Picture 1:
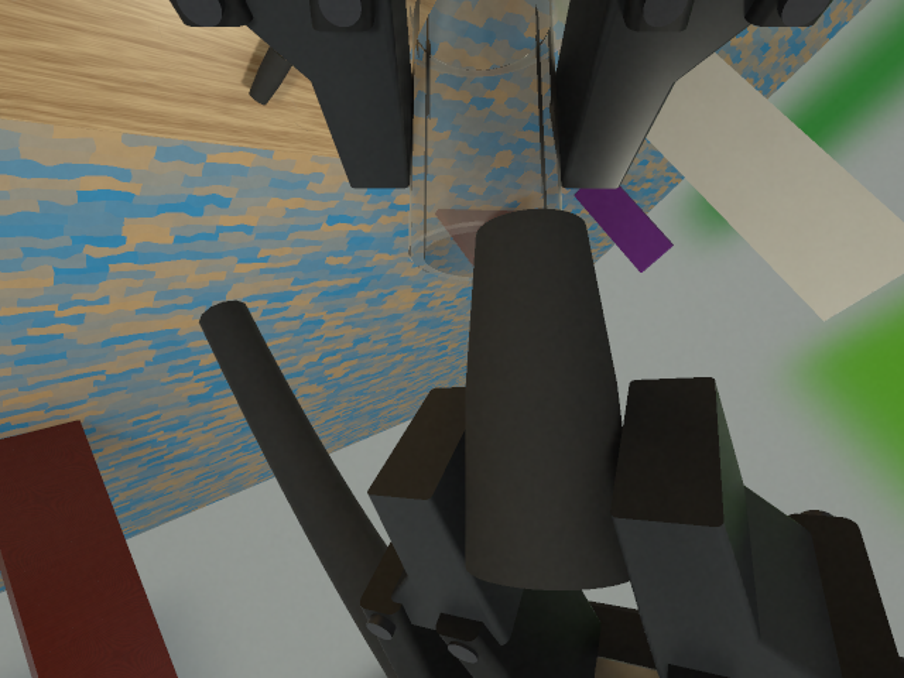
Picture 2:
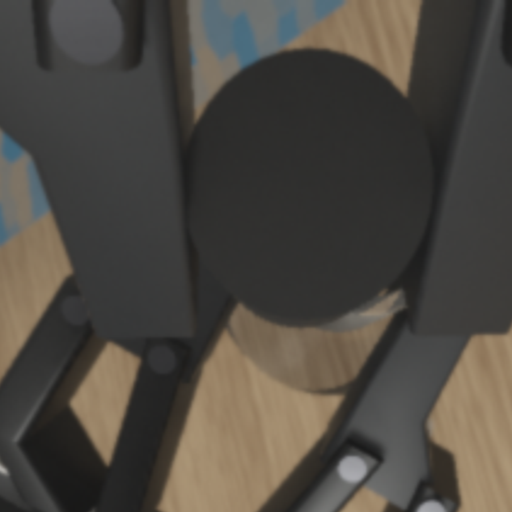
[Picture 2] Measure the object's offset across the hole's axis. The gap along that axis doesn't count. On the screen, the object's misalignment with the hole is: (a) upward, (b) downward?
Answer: (b) downward
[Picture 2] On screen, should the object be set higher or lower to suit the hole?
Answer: higher
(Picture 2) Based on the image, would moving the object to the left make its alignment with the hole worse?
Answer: Yes
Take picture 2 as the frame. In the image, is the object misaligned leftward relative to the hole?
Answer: Yes
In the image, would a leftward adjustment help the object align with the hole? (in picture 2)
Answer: No
